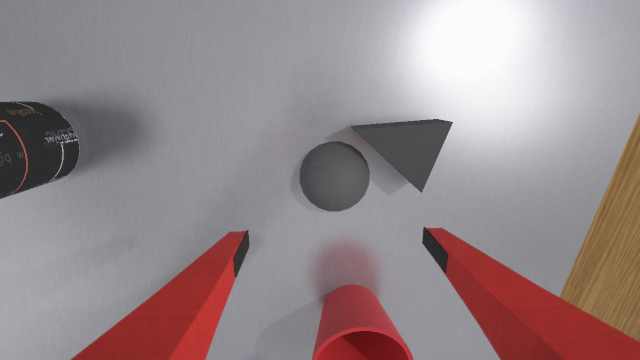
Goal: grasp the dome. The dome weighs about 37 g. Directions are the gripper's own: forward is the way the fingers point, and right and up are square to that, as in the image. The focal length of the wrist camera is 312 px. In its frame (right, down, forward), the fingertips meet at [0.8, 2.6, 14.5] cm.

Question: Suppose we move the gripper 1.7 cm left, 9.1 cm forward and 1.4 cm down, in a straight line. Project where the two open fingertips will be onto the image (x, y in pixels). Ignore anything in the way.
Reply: [250, 202] and [357, 200]

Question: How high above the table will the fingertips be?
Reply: 4.2 cm

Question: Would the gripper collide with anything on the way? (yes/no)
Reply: no

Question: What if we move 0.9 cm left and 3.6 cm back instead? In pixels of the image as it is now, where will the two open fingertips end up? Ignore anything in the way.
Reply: [203, 284] and [433, 279]

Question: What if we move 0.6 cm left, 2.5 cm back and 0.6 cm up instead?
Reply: [217, 253] and [429, 249]
